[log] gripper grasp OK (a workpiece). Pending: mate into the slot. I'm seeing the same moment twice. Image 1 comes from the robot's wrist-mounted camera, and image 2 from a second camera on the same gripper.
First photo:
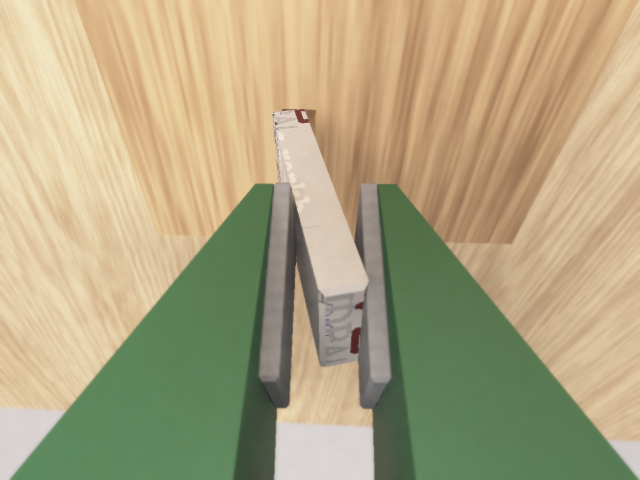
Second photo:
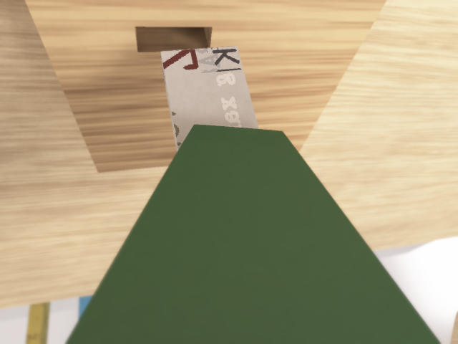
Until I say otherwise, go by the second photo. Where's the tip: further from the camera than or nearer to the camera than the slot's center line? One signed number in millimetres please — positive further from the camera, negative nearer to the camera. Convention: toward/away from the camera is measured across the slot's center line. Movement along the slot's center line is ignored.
-0.5

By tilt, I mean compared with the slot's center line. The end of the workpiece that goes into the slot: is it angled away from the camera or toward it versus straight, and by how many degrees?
Toward the camera, 13°

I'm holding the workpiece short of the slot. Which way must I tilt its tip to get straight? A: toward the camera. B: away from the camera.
B

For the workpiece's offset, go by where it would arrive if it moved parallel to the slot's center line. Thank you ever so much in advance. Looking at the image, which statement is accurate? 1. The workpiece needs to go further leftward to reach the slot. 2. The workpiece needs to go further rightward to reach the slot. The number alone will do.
1

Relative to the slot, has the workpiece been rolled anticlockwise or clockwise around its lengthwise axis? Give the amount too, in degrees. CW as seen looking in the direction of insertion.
2 deg anticlockwise
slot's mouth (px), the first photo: (299, 146)
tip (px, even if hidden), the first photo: (290, 148)
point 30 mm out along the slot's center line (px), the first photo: (291, 248)
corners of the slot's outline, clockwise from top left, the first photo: (281, 108), (315, 109), (314, 179), (284, 178)
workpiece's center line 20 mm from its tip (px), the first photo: (308, 213)
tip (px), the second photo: (198, 55)
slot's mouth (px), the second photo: (174, 39)
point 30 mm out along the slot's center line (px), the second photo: (191, 138)
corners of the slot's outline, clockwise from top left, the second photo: (134, 26), (212, 26), (209, 51), (137, 52)
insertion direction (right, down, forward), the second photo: [-0.20, -0.85, 0.49]
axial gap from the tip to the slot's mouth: 7.5 mm
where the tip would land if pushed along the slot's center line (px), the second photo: (193, 34)
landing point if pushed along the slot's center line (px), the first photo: (292, 127)

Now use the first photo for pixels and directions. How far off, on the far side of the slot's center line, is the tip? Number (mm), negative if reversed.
-4.5

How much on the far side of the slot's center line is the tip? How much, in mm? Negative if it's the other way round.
-4.5

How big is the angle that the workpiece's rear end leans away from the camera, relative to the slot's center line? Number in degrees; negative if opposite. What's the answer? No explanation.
-4
